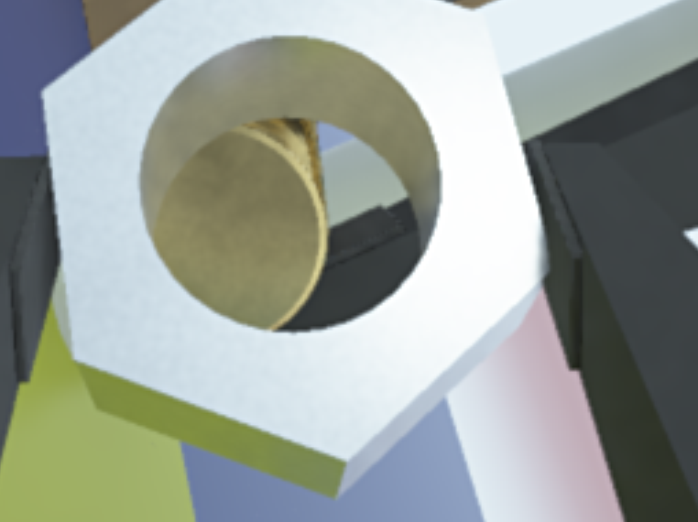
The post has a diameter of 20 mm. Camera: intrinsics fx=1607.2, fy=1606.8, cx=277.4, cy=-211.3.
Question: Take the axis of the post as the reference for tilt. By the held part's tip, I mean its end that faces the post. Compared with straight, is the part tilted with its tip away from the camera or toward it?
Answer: It's tilted with its tip away from the camera.
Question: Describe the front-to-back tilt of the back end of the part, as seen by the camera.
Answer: Leaning toward the camera
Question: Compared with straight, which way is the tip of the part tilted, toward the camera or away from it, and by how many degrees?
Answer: Away from the camera, 33°
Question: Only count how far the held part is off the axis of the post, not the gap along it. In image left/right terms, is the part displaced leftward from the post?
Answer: No
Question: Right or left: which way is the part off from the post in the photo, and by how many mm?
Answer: Right, 6 mm
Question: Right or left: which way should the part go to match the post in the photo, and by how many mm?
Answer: Left, 6 mm
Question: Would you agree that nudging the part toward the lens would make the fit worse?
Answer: Yes
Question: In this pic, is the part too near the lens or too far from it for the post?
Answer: Too near
